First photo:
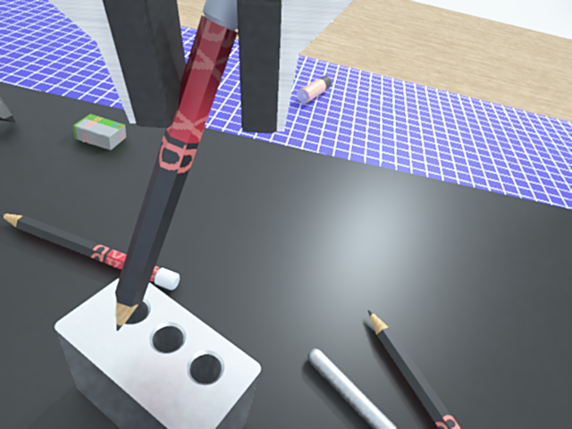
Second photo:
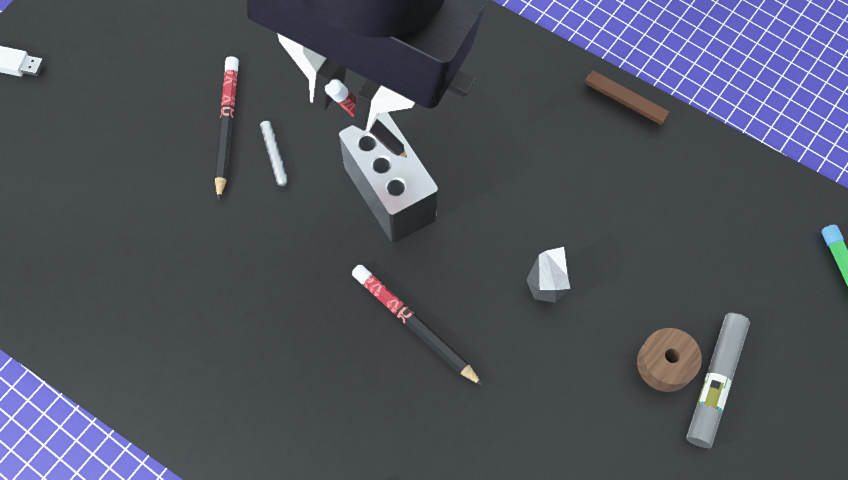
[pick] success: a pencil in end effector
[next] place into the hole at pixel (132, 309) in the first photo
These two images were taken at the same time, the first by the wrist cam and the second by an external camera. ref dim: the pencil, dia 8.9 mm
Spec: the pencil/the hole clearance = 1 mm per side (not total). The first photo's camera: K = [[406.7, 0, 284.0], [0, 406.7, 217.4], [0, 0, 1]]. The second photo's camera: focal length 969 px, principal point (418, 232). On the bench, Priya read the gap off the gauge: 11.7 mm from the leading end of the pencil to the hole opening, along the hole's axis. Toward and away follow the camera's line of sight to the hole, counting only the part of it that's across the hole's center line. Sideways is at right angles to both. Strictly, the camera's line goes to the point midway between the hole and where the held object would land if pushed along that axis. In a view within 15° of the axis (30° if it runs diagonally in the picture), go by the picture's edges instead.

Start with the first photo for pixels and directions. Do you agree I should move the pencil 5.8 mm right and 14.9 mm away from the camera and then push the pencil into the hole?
Not yet. Tilt the pencil's top 19° left and 8° toward the camera, pivoting on its bottom. Then make that move, and slide it straight in.
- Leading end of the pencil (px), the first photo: (117, 330)
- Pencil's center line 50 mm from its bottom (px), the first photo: (160, 201)
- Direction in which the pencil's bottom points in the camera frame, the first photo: [-0.40, 0.82, 0.40]
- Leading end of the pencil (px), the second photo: (406, 157)
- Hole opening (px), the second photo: (395, 186)
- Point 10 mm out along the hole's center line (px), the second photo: (395, 179)
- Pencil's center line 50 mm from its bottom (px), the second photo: (375, 127)
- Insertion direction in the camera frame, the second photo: [0.00, 0.39, 0.92]
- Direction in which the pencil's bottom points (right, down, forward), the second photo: [0.33, 0.26, 0.91]
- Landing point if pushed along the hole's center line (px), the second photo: (406, 165)
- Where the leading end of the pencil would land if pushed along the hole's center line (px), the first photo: (121, 348)
